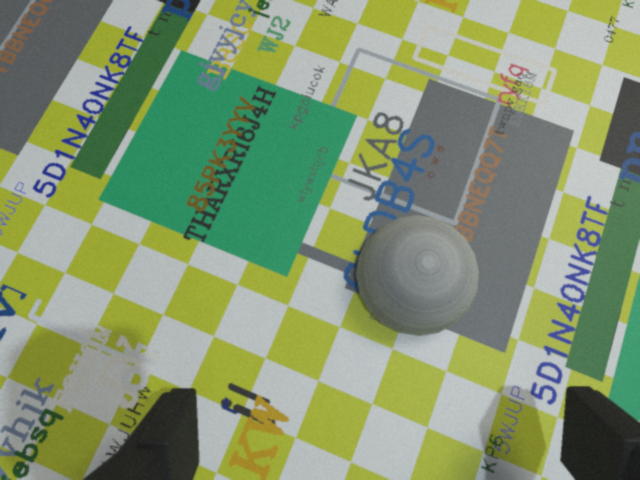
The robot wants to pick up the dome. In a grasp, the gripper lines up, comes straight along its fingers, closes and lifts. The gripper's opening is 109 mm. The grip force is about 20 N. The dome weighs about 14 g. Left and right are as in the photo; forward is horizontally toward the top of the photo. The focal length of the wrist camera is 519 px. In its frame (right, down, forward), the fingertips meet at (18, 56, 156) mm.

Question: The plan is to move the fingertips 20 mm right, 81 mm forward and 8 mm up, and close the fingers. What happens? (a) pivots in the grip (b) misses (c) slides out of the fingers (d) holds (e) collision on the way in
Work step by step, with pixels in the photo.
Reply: Open fingertips: (269, 166) and (603, 165)
Their height above the table: 32 mm
Way in: clear.
Between the pads: nothing. They close 15 mm to the side of it.
Answer: b
